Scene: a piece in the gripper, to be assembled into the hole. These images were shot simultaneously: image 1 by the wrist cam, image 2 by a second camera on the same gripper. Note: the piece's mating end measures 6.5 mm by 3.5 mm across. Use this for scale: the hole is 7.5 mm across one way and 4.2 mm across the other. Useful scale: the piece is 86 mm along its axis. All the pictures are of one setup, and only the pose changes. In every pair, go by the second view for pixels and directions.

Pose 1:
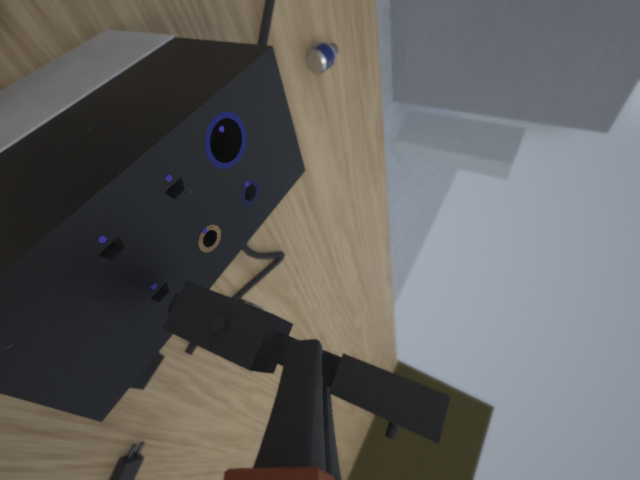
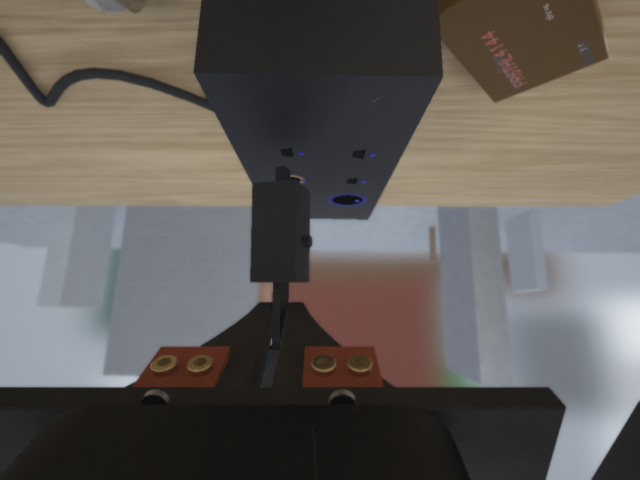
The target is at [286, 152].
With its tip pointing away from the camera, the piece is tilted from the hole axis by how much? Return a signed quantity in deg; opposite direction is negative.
-5
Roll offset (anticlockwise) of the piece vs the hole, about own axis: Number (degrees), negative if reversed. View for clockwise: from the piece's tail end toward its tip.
15
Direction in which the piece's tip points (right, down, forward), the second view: [0.00, -0.99, 0.12]

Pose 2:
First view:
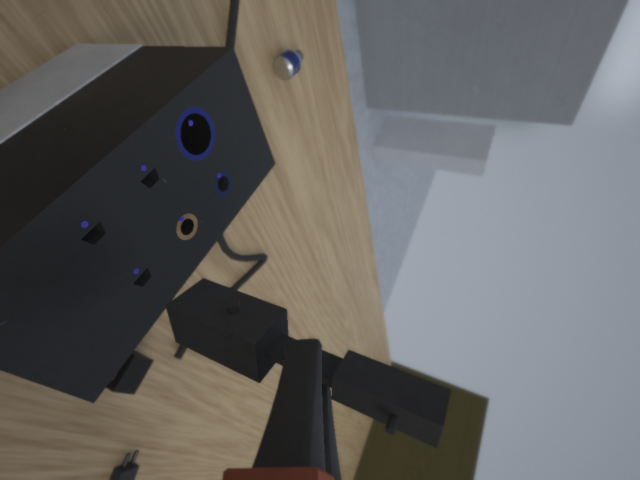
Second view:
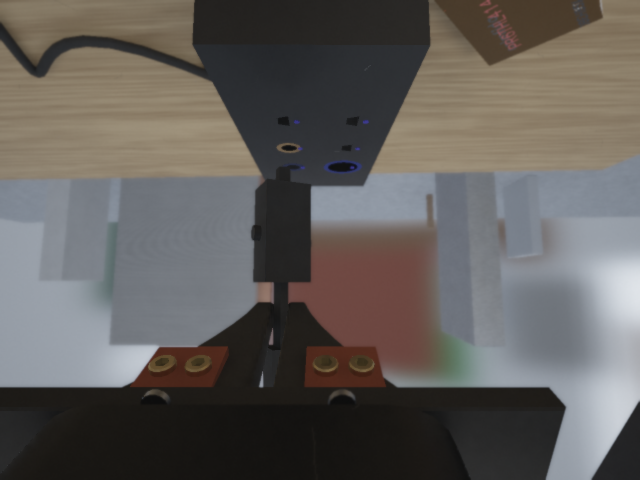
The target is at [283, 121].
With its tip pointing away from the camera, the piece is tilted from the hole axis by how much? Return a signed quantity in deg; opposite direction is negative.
0
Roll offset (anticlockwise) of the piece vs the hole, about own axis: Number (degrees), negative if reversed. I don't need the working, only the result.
-24
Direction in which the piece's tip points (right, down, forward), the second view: [0.00, -0.99, 0.12]

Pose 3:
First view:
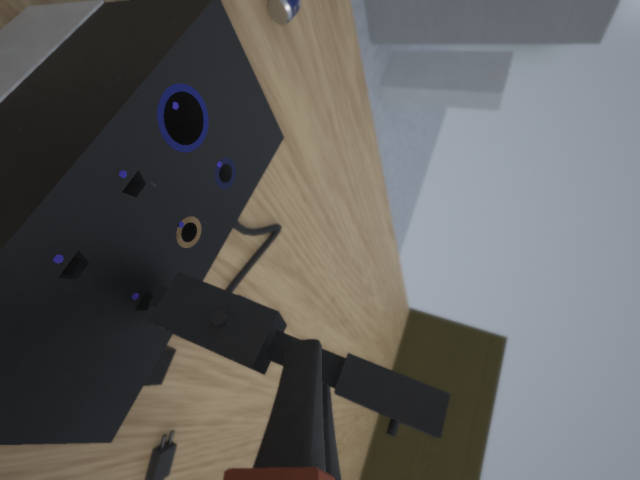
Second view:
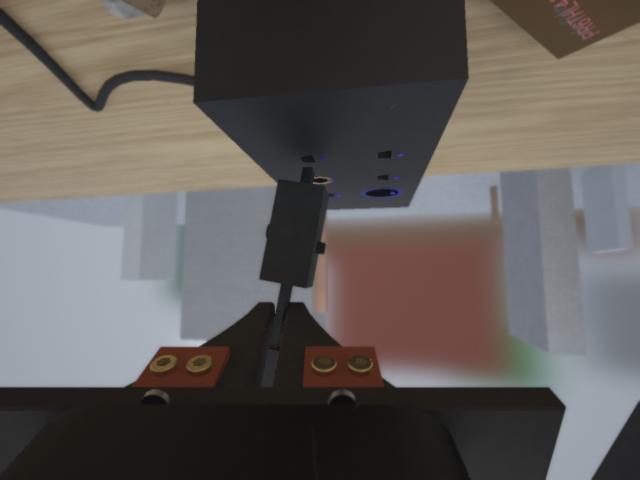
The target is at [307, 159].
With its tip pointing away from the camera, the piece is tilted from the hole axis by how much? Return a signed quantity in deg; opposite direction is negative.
-2
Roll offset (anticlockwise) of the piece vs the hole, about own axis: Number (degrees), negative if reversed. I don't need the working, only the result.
-3
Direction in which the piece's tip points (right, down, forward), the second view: [0.18, -0.98, 0.07]

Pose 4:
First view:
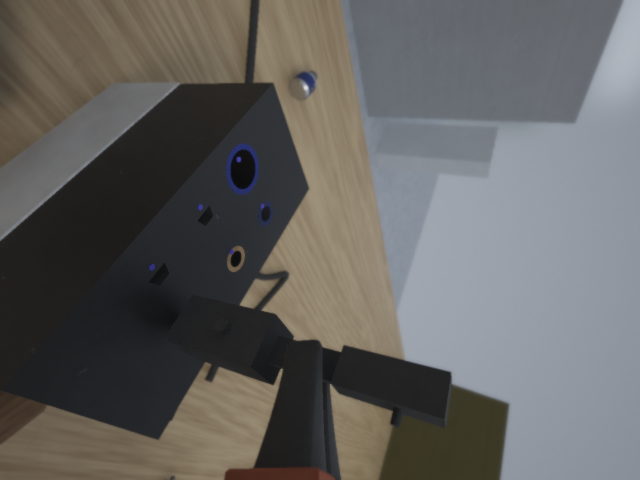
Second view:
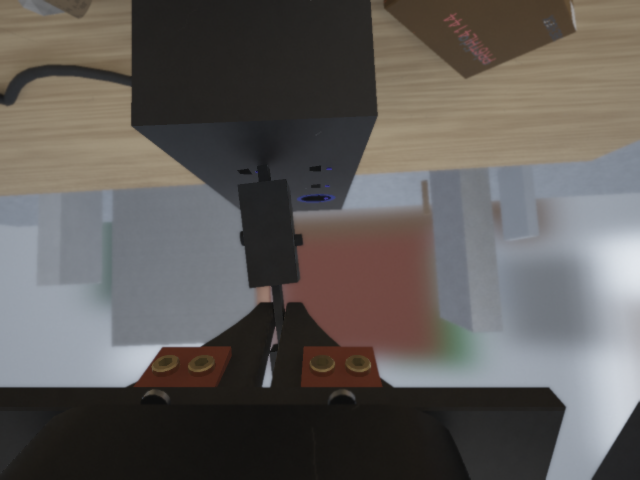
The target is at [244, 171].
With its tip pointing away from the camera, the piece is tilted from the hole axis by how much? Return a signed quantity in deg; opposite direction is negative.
-2
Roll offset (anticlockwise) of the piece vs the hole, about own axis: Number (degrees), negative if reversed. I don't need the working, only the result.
0
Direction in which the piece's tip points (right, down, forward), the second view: [-0.12, -0.99, 0.04]

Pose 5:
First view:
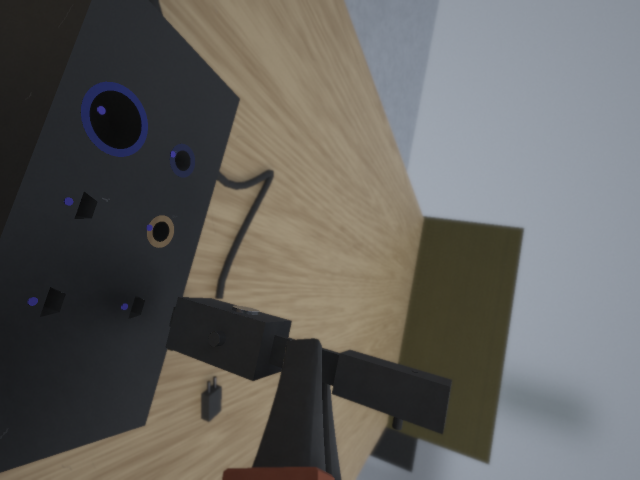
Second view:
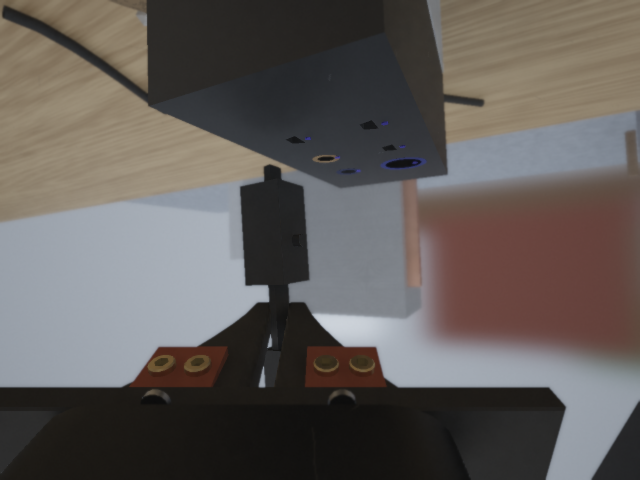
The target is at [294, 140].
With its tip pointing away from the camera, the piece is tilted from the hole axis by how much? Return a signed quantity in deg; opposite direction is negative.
1
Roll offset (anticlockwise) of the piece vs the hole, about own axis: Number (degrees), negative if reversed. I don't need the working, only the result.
3
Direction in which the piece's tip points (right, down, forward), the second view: [-0.07, -1.00, 0.06]
